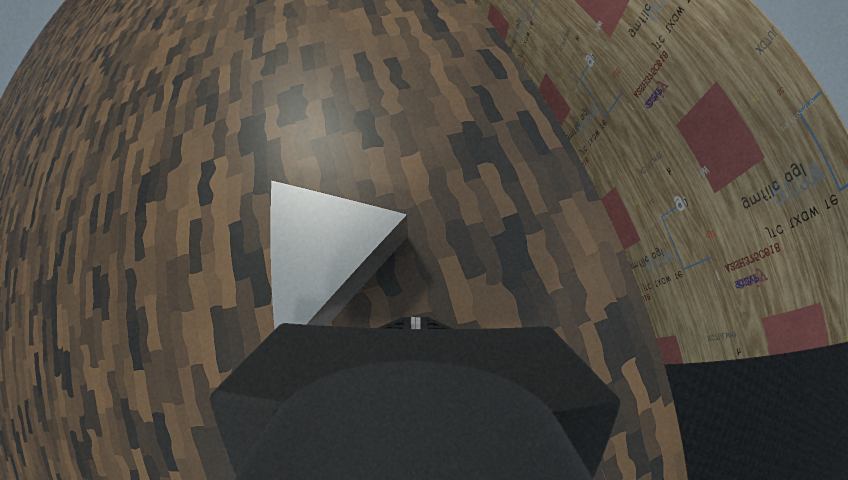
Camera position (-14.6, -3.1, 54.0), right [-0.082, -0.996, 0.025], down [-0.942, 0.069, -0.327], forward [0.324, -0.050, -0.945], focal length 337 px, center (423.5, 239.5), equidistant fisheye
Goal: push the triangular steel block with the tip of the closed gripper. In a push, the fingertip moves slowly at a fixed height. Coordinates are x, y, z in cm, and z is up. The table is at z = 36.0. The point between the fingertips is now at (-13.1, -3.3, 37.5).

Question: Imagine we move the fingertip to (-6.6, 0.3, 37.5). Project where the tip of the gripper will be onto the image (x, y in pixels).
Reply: (342, 204)

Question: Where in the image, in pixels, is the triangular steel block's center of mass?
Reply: (322, 255)

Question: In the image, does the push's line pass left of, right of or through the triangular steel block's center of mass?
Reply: Right of it

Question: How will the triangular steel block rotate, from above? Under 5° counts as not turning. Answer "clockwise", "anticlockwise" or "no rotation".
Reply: anticlockwise
